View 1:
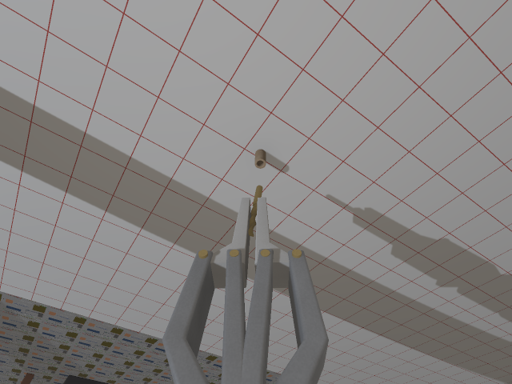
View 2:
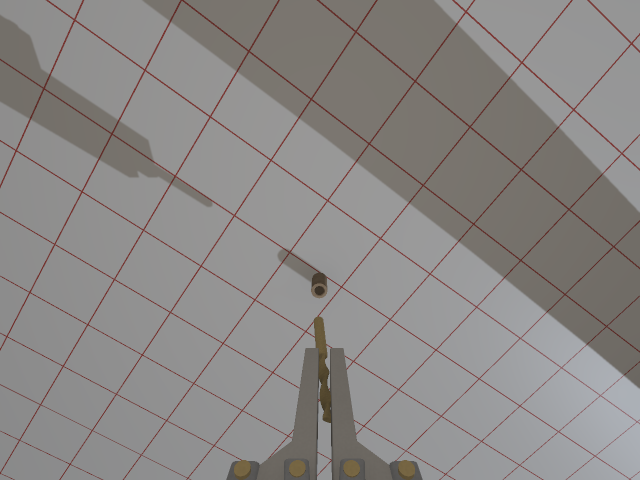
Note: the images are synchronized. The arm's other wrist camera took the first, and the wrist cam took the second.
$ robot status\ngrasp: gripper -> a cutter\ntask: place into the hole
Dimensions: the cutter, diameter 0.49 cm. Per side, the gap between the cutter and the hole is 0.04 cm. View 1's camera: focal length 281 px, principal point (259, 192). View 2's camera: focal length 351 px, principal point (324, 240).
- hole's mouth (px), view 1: (260, 163)
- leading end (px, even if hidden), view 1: (259, 187)
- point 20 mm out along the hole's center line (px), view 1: (260, 177)
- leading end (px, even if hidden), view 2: (318, 319)
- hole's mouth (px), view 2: (319, 290)
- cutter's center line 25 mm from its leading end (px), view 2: (322, 356)
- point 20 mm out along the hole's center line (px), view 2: (318, 307)
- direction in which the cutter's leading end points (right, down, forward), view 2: [-0.08, -0.43, 0.90]
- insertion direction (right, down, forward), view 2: [0.00, -0.30, 0.95]
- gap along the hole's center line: 34 mm
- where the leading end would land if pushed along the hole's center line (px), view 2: (319, 290)
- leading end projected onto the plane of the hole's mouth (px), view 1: (260, 163)
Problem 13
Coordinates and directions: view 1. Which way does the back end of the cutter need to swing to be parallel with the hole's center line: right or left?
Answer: right
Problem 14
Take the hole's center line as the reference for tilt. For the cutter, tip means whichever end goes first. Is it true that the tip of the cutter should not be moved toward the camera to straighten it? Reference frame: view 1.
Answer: No
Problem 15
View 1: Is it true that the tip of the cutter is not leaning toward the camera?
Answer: Yes
